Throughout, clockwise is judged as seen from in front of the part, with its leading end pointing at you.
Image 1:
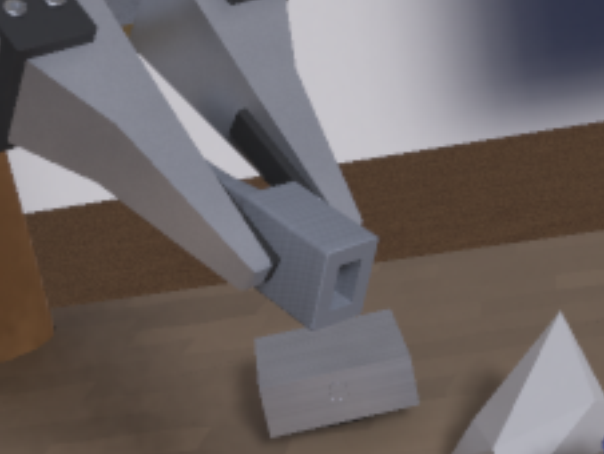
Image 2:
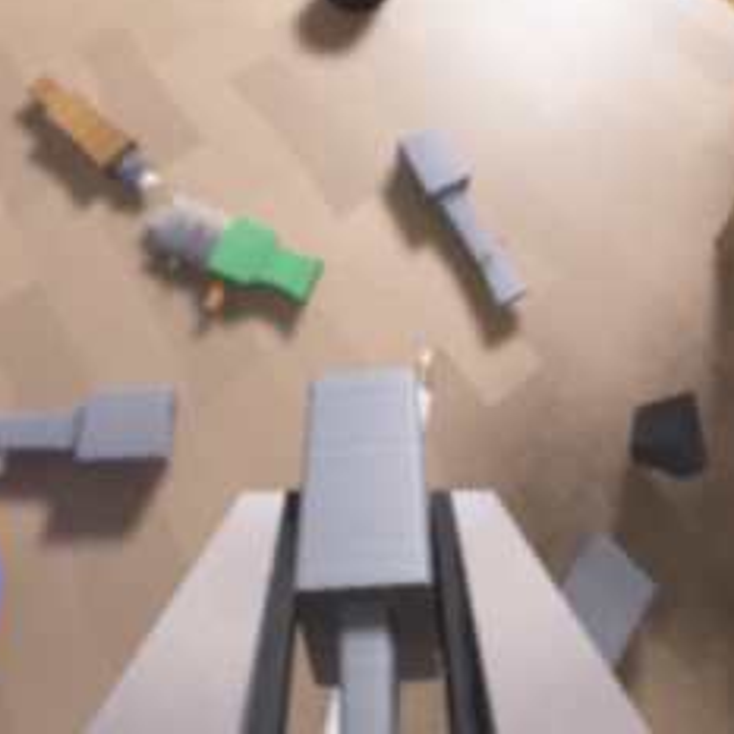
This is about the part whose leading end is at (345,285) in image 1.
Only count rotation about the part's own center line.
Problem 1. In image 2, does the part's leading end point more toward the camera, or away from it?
Away

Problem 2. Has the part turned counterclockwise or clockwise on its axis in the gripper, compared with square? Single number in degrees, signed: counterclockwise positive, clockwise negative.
-6
